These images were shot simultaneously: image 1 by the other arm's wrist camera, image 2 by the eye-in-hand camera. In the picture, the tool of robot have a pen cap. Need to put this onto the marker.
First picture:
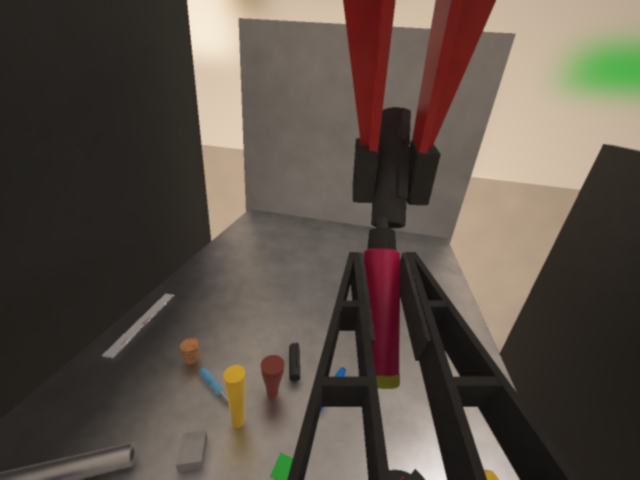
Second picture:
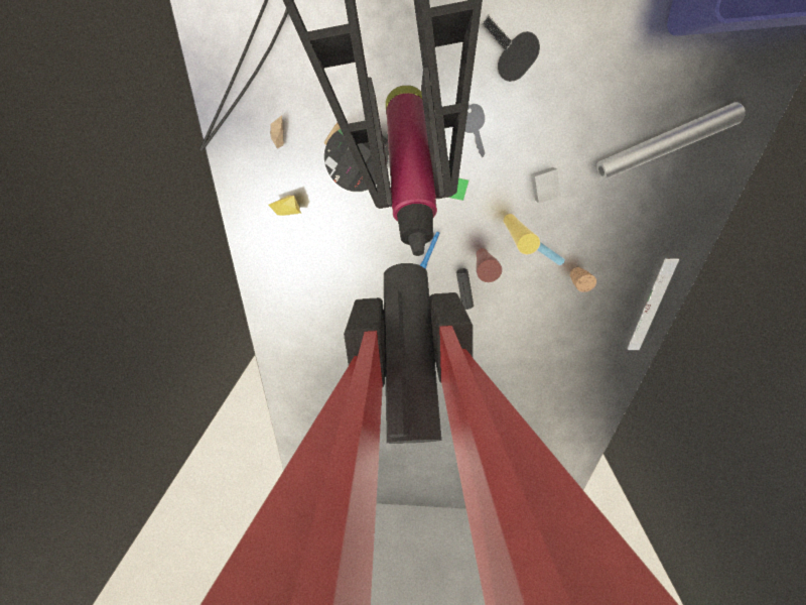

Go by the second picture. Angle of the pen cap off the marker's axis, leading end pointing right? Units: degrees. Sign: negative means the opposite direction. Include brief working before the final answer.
Leading end at (405,274)
50 mm back along its center line: (413,430)
If it were straight, that would be at (416,431)
The difference has a component of 2.3 px left
At about 3.52 px/mm, that's 2.3 / 3.52 = 0.7 mm
Its rear end leans asin(0.7 / 50) = 1° that way, so its leading end points right
Answer: 1

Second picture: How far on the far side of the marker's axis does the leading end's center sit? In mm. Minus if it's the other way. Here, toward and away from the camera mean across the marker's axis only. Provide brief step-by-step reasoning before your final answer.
The second picture: leading end at (405,274), marker at (418,253)
The first picture: leading end at (388,225), marker at (382,218)
Let g be the gap along the axis, d the offset away from the second picture's camera, and s the offset to the right in the second picture
s ≈ -4.7 mm
In the second picture it looks 6.6 mm out along the axis: 0.88 g + 0.47 d + 0.01 s = 6.6
In the first picture it looks -3.3 mm out along the axis: 0.95 g - 0.3 d + 0.05 s = -3.3
Solving: g = 0.8 mm, d = 12.7 mm
Answer: 12.7

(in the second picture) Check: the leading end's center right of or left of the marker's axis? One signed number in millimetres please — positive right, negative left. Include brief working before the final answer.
Leading end at (405,274), marker at (418,253)
Gap along the axis ≈ 0.8 mm
Pushed straight on, it lands at (405,272)
Its miss has a component of 14.5 px left
Scale that way ≈ 3.09 px/mm
Offset = 14.5 / 3.09 = 4.7 mm
Answer: -4.7

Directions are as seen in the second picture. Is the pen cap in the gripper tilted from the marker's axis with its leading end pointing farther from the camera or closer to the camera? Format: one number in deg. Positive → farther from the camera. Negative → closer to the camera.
5
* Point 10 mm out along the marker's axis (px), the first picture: (382,195)
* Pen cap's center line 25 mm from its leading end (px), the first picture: (390,172)
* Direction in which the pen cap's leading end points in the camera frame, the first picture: [-0.08, 0.99, -0.14]
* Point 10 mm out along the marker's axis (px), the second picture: (420,283)
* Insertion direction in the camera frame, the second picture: [-0.06, -0.94, 0.34]
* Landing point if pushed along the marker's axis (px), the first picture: (388,227)

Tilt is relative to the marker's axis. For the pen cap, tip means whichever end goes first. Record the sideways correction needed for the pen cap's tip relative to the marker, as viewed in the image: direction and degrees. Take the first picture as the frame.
Right, 2°

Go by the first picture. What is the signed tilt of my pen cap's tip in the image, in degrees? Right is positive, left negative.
-2°

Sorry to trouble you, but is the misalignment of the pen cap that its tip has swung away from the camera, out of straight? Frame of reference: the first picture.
Yes

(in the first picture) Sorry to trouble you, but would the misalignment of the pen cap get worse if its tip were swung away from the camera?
Yes
